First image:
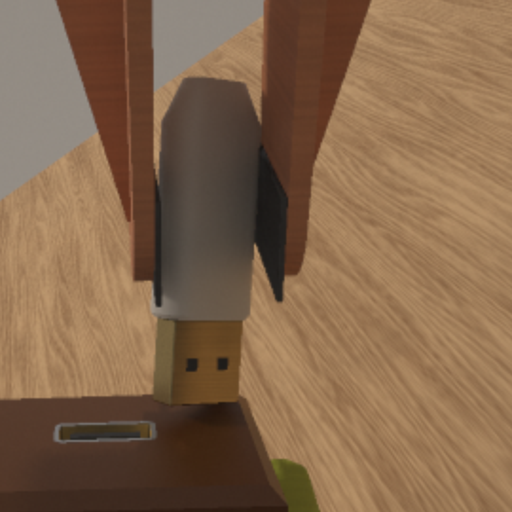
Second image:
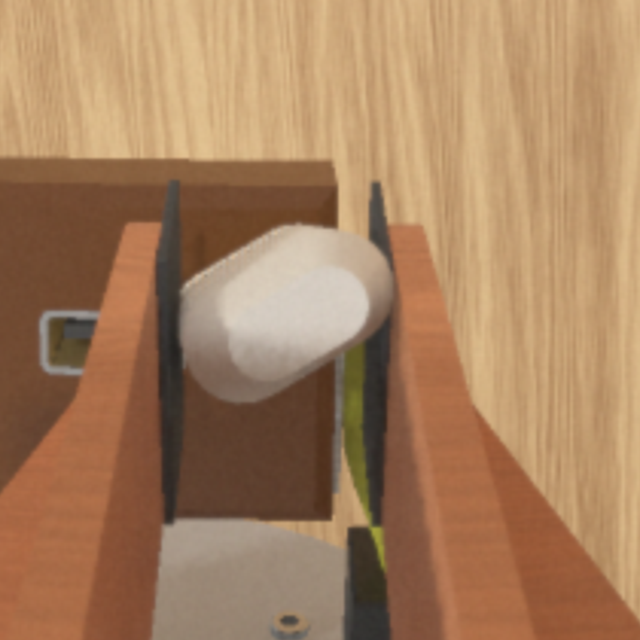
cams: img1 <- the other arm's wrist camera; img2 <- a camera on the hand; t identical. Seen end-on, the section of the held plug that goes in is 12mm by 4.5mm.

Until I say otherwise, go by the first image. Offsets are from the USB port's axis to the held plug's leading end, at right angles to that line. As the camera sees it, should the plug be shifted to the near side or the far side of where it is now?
the near side
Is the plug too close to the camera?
No.
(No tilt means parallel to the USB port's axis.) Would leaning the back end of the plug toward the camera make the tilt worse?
No
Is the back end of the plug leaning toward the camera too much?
No
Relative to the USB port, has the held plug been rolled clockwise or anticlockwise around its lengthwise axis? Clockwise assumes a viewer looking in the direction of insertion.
Anticlockwise
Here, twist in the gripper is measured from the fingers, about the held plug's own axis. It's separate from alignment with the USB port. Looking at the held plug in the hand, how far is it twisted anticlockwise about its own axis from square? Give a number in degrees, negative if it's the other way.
+31
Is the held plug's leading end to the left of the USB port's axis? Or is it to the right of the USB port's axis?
Right
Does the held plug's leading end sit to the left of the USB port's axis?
No
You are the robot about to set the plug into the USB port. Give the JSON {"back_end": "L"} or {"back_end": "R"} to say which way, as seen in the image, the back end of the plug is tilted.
{"back_end": "R"}
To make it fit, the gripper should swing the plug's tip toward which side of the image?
Right
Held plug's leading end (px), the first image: (195, 401)
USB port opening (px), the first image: (105, 431)
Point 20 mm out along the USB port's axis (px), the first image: (99, 290)
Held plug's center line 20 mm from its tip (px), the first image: (203, 260)
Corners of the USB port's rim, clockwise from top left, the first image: (59, 426), (150, 423), (152, 438), (58, 440)
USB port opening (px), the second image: (112, 343)
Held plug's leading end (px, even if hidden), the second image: (247, 285)
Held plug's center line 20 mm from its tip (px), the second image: (265, 299)
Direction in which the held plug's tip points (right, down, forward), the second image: [-0.09, 0.12, 0.99]
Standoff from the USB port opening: 1.4 mm
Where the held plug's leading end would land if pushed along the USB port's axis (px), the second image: (248, 281)
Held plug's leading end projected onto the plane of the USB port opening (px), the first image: (195, 411)
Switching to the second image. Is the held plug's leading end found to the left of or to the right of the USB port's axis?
Right
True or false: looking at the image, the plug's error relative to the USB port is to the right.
True
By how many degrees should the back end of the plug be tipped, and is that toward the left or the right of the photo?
3°, toward the left.
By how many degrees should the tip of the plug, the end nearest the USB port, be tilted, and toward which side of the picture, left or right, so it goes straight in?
3° to the right
